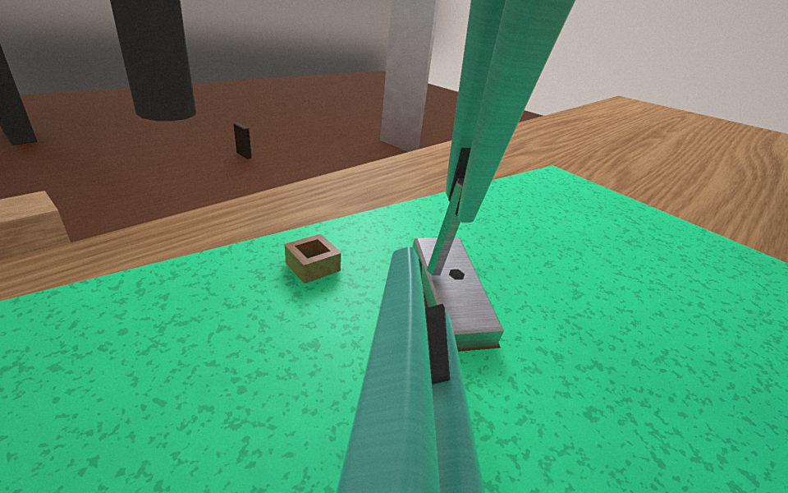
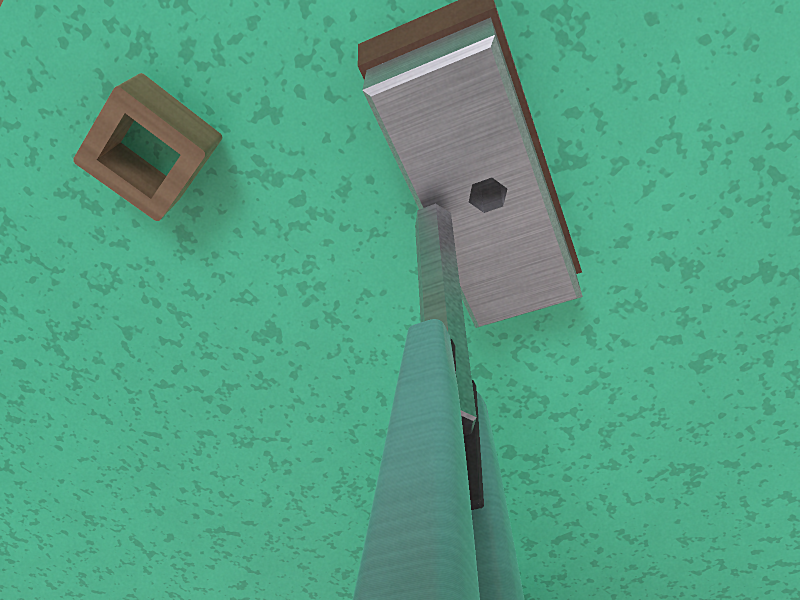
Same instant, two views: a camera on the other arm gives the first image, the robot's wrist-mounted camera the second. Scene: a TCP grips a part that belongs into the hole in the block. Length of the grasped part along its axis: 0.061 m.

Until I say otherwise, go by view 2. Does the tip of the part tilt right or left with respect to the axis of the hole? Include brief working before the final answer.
Tip at [432, 218]
30 mm back along its center line: [440, 303]
If it were straight, that would be at [432, 294]
The difference has a component of 7.4 px right
At about 4.79 px/mm, that's 7.4 / 4.79 = 1.5 mm
Its rear end leans asin(1.5 / 30) = 3° that way, so its tip points left
So: left

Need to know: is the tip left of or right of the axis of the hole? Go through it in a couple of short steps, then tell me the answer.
Tip at [432, 218], hole at [487, 195]
Gap along the axis ≈ 2.9 mm
Pushed straight in, it lands at [432, 211]
Its miss has a component of 55.9 px left
Scale that way ≈ 4.13 px/mm
Offset = 55.9 / 4.13 = 13.5 mm
So: left

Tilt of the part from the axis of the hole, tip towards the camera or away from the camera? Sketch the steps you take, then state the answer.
If it were straight, the part would be seen about 32° from end-on
It's seen about 37° from end-on
Its rear end leans 37 - 32 = 5° away from the camera, so its tip points towards the camera
So: towards

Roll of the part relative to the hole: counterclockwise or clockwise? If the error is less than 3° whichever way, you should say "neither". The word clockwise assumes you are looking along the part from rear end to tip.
neither

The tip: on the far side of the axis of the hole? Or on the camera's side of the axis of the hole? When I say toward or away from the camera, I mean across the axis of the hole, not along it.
far side

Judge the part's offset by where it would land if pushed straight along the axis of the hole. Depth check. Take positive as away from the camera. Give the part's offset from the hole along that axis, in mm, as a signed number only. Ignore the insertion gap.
+3.5
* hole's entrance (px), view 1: [456, 274]
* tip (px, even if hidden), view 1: [434, 270]
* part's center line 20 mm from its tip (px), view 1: [443, 246]
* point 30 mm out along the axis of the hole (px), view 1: [469, 233]
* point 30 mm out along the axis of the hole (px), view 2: [496, 268]
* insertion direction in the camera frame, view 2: [0.04, -0.62, 0.78]
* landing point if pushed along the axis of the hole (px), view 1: [433, 274]
